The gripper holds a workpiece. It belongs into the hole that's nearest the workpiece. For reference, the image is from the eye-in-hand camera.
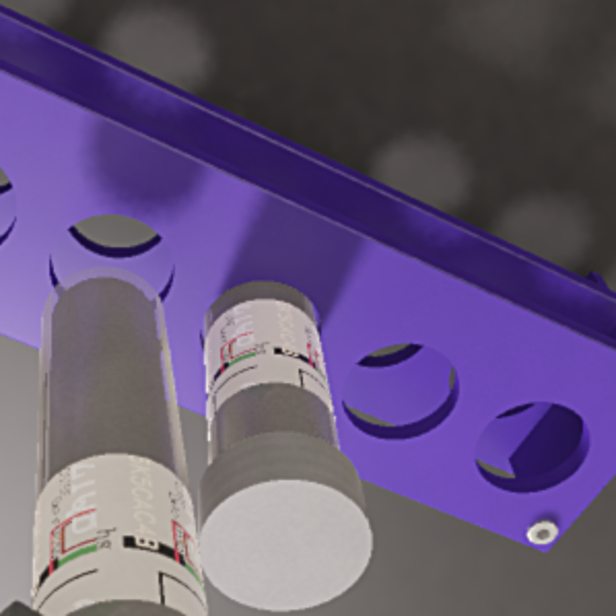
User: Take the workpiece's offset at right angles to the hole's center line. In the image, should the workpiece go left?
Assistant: No
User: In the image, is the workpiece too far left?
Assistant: Yes
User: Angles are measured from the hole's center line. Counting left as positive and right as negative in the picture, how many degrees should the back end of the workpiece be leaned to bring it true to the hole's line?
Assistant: 4.5°
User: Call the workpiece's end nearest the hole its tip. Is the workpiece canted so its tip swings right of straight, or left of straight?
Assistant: Left
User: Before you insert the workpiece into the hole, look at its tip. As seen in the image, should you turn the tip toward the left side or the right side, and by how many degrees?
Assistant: The right side, 4.5 degrees
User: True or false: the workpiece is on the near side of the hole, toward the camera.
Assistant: False
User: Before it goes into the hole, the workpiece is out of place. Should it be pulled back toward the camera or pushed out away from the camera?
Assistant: Pulled back
